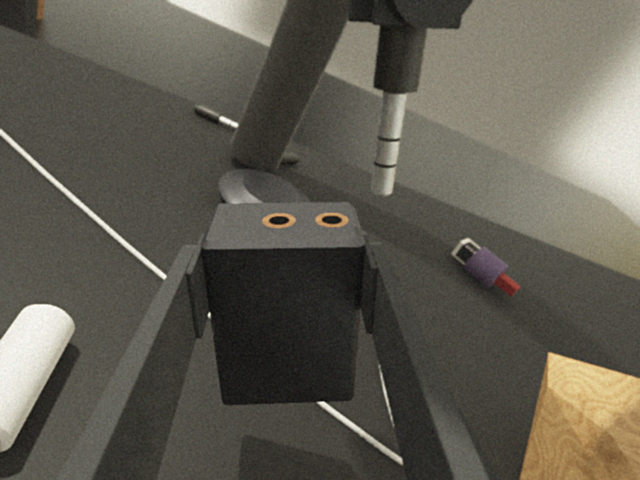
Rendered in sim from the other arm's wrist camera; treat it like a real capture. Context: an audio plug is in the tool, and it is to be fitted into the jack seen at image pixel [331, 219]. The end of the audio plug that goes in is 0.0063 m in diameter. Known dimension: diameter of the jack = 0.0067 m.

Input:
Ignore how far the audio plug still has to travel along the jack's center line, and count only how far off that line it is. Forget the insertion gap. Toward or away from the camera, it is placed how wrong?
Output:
Too much toward the camera
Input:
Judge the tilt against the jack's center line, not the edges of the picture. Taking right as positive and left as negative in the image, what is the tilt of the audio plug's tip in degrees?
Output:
-2°
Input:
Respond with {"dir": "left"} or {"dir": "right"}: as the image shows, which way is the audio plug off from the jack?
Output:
{"dir": "right"}
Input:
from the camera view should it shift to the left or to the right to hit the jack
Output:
to the left
